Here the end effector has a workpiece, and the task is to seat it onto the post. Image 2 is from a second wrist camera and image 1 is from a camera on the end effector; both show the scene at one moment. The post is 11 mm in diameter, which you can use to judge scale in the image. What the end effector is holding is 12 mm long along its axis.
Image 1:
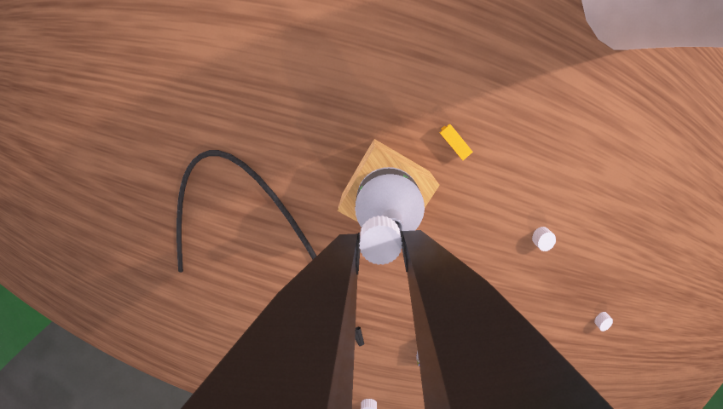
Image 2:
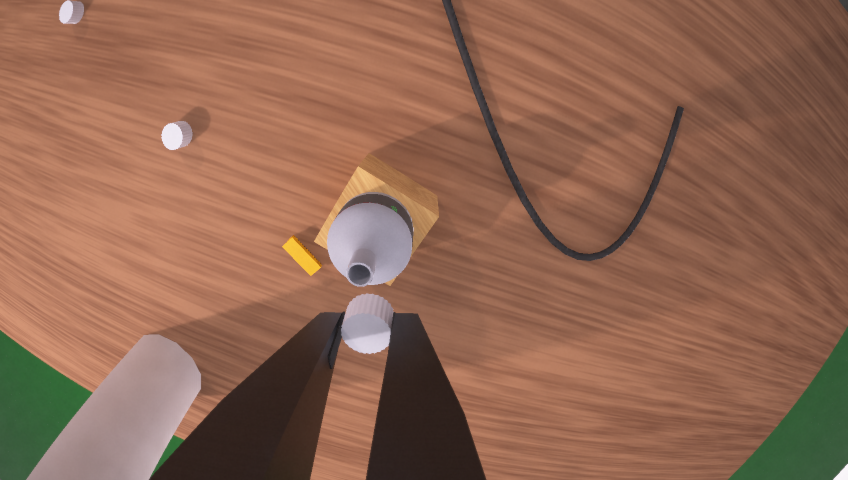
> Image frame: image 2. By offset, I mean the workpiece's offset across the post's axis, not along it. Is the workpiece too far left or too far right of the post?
right
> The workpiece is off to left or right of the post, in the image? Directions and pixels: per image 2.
Right
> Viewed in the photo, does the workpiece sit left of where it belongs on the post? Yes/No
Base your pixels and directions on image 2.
No
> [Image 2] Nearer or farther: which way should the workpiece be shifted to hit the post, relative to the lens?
Nearer
